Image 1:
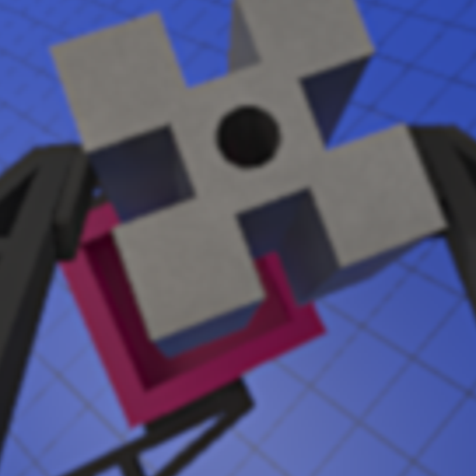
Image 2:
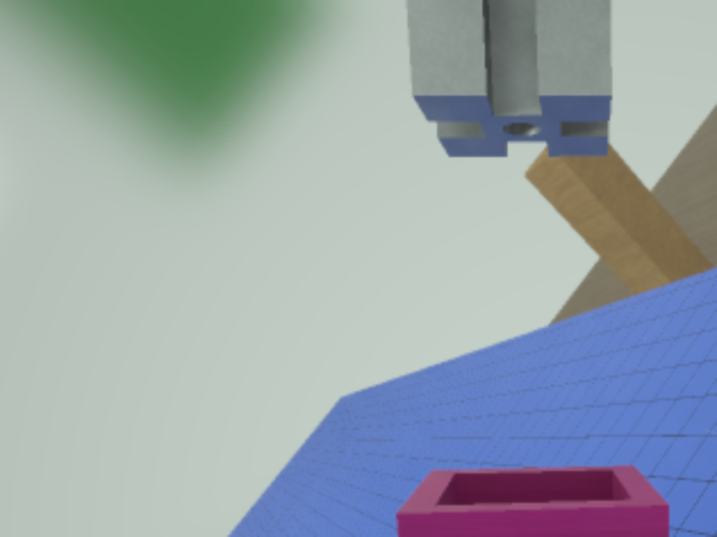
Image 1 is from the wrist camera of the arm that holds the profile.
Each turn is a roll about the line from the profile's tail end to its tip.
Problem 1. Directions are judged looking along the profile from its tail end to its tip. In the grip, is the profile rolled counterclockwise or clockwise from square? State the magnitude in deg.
counterclockwise, 18°
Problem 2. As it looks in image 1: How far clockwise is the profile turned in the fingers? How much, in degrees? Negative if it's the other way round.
-18
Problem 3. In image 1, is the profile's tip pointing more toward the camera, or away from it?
away
